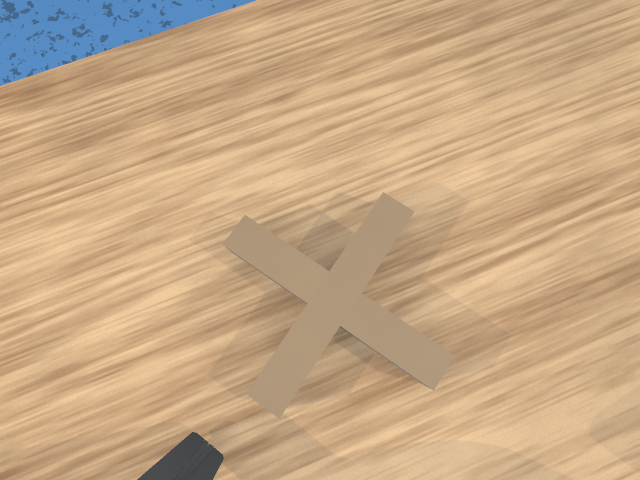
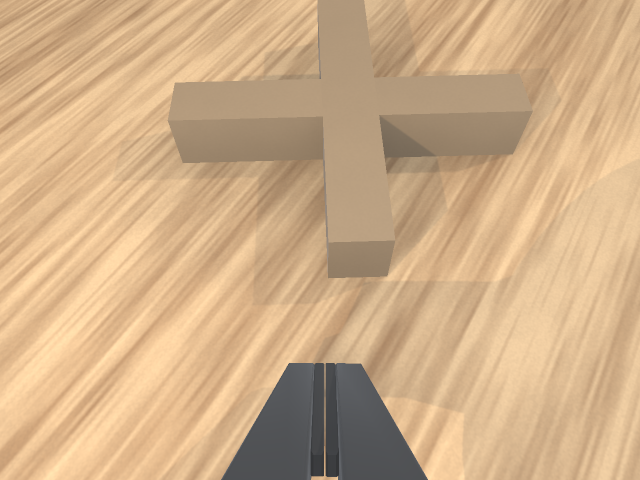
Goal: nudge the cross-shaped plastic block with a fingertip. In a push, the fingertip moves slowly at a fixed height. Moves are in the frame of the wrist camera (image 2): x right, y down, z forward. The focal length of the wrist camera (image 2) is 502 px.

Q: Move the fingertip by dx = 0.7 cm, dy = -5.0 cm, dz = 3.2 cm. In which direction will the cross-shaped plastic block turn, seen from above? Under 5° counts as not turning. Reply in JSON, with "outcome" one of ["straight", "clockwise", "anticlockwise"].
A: {"outcome": "straight"}
